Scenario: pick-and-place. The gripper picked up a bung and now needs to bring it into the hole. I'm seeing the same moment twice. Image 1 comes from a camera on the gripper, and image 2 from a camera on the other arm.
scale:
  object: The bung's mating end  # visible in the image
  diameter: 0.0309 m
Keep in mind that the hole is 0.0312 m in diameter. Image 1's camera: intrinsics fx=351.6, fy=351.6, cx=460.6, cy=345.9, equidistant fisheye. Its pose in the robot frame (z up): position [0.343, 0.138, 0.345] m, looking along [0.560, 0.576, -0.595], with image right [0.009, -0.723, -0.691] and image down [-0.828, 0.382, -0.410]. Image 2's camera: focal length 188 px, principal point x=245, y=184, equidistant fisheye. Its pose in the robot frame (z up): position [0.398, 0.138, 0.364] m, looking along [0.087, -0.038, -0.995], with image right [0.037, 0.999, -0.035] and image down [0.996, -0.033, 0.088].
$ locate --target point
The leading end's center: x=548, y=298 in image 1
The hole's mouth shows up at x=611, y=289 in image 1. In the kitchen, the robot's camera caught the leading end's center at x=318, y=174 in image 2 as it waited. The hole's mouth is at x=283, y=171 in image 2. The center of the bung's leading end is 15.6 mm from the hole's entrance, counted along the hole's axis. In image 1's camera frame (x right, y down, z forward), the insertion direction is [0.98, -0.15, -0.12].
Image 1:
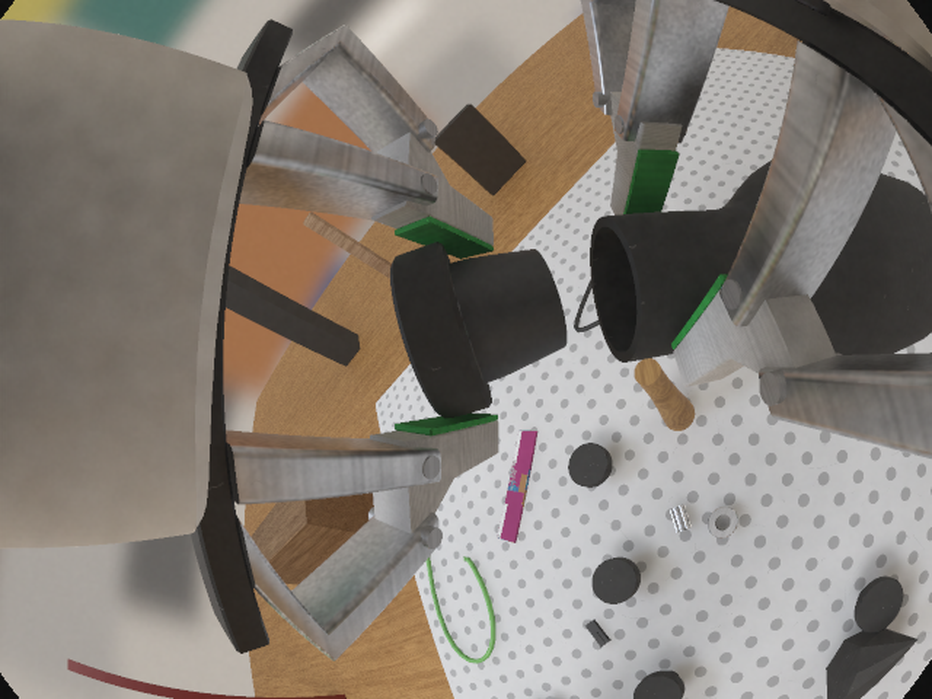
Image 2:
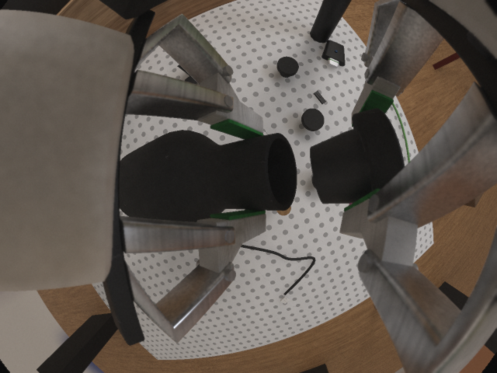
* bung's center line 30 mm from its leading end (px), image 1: x=435, y=333
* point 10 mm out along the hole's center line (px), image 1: x=573, y=295
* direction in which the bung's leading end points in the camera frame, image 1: [0.95, -0.29, -0.08]
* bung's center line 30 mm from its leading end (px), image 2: x=383, y=160
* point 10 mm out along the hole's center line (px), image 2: x=304, y=169
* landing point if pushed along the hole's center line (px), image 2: x=286, y=177
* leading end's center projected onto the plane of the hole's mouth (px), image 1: x=606, y=290
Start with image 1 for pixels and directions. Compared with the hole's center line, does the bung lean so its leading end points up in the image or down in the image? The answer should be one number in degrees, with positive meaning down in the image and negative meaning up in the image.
-8
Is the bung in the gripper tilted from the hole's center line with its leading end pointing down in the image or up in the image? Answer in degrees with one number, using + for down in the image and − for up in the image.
-8
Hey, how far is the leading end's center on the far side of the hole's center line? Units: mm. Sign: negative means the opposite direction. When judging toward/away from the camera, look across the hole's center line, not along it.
4.2
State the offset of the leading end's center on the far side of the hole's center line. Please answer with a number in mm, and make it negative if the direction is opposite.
4.2
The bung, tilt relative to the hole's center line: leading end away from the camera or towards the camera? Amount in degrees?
away, 3 degrees
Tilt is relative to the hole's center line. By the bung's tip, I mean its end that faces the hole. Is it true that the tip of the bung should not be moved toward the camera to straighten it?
No
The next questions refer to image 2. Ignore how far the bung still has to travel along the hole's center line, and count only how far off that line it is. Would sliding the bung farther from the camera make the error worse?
Yes
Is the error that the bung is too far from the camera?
Yes
